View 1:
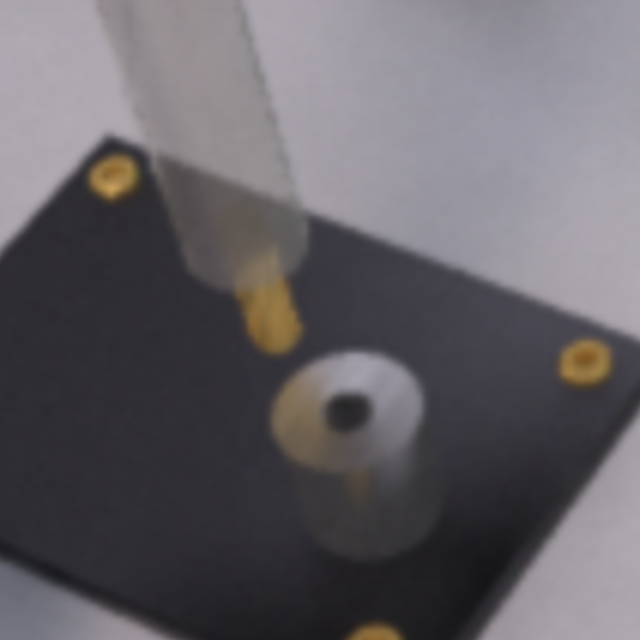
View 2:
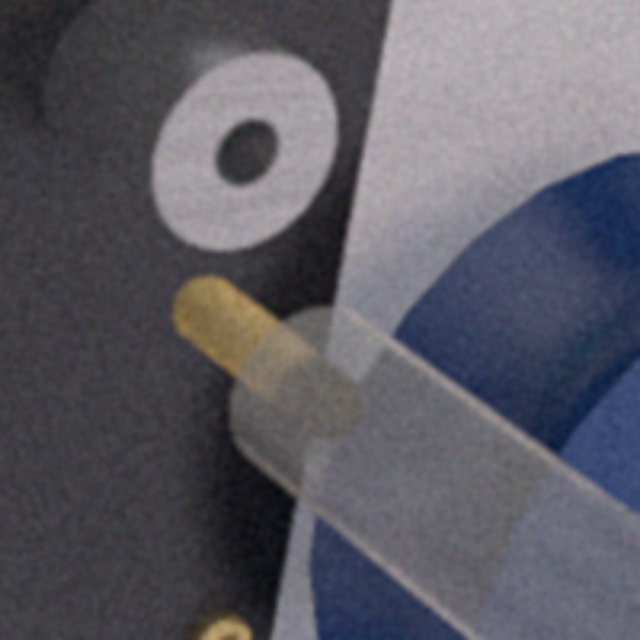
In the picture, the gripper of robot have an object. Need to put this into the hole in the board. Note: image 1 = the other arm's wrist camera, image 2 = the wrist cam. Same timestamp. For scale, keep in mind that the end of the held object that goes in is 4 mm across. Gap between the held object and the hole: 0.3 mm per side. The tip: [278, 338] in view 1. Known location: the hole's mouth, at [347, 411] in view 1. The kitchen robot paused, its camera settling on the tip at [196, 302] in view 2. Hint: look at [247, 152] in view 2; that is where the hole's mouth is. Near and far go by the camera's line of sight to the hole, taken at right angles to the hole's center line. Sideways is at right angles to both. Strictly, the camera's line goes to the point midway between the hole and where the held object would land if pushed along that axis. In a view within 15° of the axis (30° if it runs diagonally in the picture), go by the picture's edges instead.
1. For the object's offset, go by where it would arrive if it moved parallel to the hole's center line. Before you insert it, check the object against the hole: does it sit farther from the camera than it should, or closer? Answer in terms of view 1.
Farther

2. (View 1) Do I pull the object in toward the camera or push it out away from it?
Pull it in toward the camera, 8.5 mm.

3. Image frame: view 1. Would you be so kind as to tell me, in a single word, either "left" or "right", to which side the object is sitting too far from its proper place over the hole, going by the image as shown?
left

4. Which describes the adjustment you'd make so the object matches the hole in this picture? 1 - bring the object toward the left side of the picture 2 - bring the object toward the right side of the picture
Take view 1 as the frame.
2
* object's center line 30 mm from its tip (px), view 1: [193, 76]
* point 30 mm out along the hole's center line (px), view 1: [271, 156]
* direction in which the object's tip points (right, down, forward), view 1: [0.09, 0.52, 0.85]
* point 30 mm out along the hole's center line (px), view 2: [559, 366]
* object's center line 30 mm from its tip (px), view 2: [502, 538]
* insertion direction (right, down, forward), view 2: [-0.69, -0.39, 0.61]
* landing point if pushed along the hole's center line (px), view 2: [181, 290]
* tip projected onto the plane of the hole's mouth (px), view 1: [282, 351]
